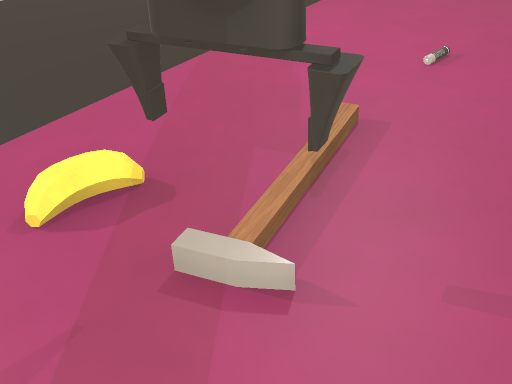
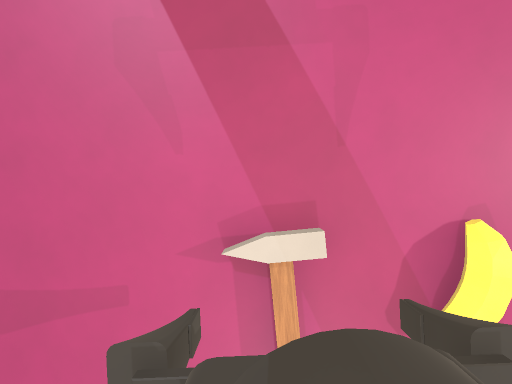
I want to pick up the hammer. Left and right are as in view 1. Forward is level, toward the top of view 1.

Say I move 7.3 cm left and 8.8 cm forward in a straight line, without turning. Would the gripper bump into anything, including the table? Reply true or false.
false
